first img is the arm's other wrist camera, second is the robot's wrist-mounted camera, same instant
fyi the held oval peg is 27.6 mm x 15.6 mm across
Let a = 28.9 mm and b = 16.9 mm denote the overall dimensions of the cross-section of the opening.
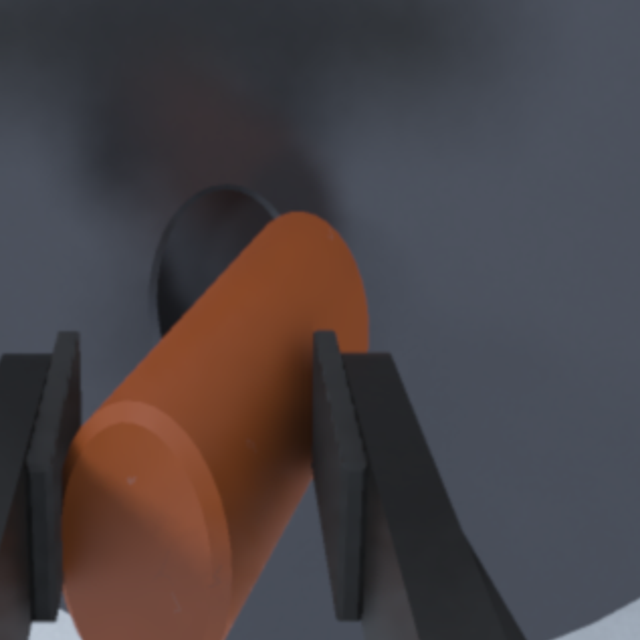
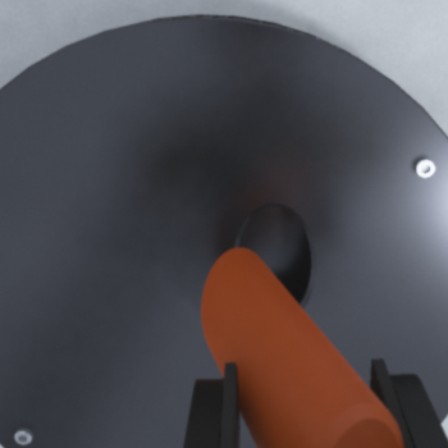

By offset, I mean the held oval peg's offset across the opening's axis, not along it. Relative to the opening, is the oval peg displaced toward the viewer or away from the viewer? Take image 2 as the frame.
Away from the viewer

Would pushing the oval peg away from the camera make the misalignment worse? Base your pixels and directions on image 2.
Yes

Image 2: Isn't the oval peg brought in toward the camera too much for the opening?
No

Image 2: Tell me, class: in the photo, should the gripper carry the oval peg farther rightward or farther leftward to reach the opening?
It should carry it farther rightward.

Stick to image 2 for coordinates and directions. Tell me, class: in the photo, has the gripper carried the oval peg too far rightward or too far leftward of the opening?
It has carried it too far leftward.

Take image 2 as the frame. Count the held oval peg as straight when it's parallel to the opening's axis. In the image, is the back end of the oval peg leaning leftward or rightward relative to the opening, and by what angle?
Rightward, 21°

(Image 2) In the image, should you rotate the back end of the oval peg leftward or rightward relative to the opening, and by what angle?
Leftward, 21°
